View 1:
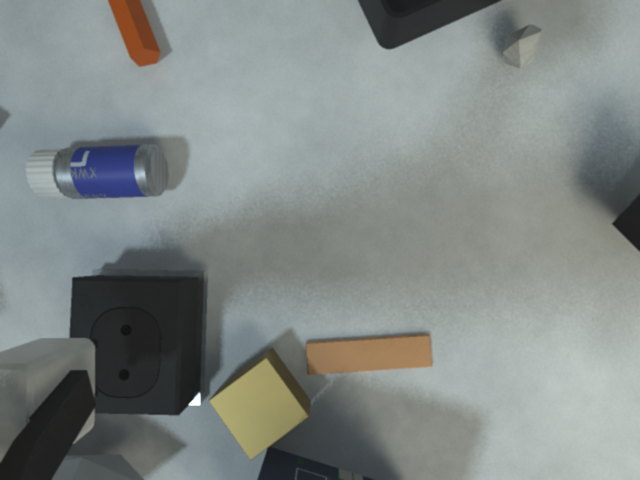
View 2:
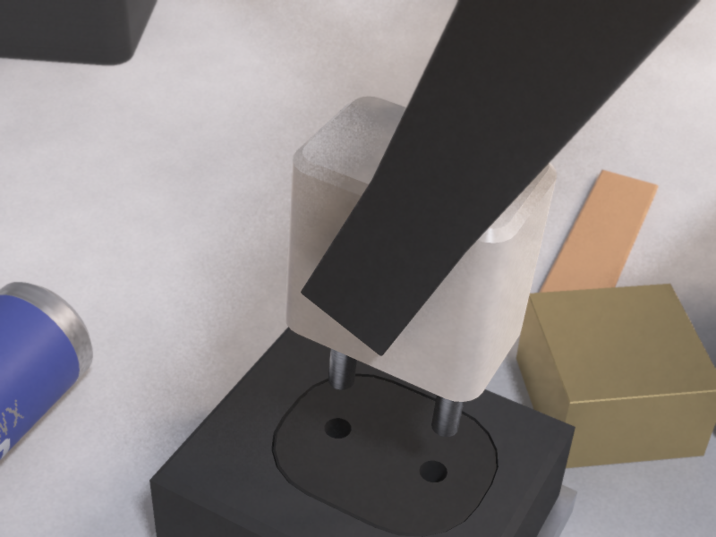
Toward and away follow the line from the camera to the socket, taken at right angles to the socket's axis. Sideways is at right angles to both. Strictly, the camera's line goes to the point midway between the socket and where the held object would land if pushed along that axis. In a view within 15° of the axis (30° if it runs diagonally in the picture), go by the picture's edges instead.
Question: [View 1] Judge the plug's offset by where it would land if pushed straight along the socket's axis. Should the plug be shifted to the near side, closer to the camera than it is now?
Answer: Yes
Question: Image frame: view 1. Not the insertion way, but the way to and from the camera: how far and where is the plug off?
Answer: 4.6 mm too far from the camera
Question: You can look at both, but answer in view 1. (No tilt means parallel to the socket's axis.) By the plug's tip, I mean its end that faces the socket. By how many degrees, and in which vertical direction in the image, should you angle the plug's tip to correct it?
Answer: 2° down
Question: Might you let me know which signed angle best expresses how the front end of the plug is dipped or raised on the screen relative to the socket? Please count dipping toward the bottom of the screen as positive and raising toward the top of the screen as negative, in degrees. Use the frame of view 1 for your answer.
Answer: -2°
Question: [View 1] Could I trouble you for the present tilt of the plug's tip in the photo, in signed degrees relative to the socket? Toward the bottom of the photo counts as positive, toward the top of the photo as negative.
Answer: -2°
